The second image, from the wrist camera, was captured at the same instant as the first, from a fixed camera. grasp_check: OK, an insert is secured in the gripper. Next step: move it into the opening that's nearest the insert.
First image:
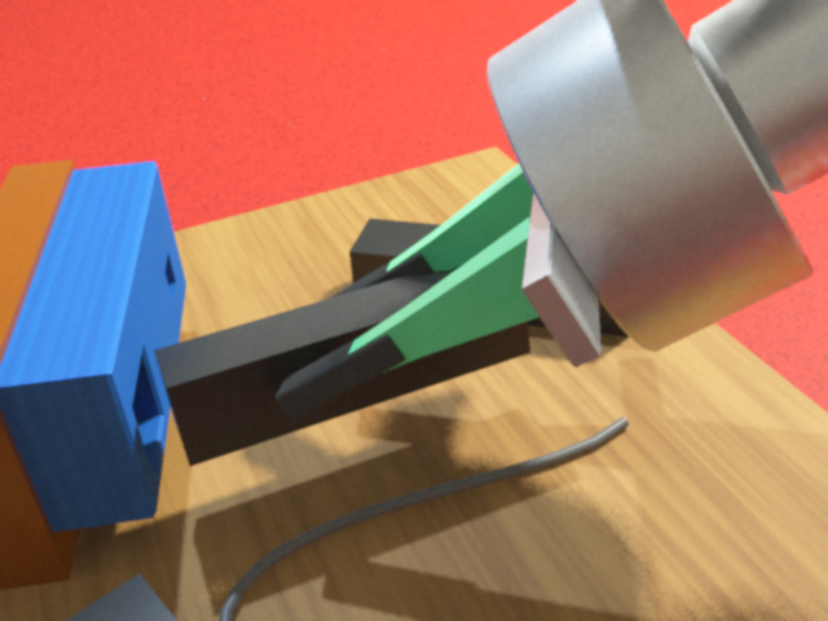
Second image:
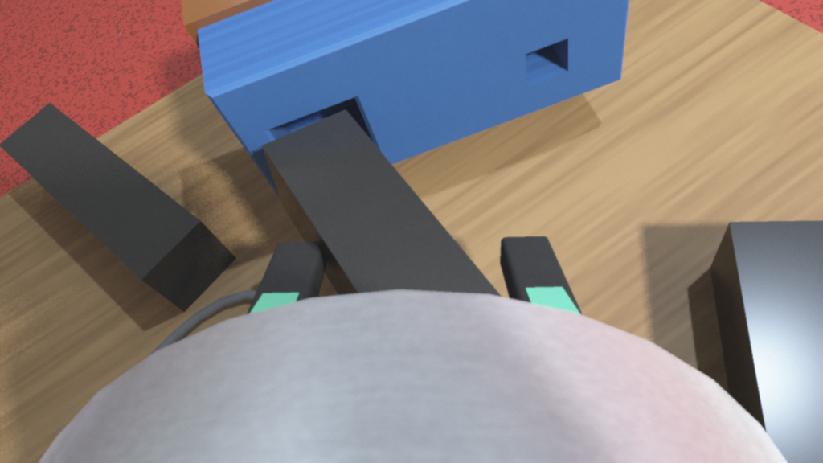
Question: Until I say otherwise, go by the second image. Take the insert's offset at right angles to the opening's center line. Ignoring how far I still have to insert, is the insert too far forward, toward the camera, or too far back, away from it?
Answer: It's too far forward.

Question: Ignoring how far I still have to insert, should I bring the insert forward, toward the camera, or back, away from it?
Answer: I should bring it back.

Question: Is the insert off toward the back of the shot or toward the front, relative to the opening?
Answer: Toward the front

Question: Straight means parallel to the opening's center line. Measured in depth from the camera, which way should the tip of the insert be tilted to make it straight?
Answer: Toward the camera

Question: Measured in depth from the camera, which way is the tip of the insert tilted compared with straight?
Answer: Away from the camera

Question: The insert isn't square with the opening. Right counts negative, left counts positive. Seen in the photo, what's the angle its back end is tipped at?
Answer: -16°

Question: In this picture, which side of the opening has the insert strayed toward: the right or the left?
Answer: It has strayed toward the left.

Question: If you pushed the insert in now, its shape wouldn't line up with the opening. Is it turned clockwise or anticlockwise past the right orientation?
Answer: It's turned clockwise past it.

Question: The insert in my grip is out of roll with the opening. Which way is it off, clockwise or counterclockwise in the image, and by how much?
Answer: Clockwise, by 11°.
